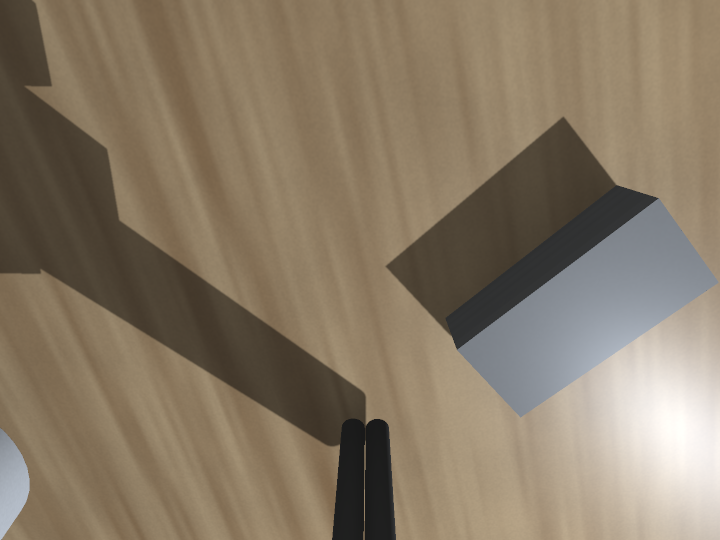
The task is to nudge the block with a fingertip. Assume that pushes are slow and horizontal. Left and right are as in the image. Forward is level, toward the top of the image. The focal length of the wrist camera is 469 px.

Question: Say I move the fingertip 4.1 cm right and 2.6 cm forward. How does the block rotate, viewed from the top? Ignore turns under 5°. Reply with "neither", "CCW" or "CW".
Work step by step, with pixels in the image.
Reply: The push goes from (365, 446) to (537, 358).
In the image, it goes mostly right.
The center of mass is at (568, 302). Projected to the push's height, it's at (563, 297).
The push's line passes below the center of mass.
Pushing right, below the center of mass, turns it counterclockwise.
Answer: CCW
